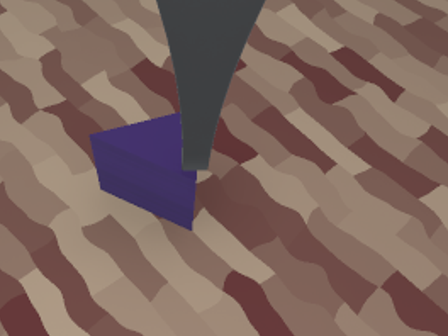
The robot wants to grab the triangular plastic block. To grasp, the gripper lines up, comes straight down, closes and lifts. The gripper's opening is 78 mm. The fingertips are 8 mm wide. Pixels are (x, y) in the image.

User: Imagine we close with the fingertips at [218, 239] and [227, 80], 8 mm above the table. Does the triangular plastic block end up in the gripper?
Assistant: No
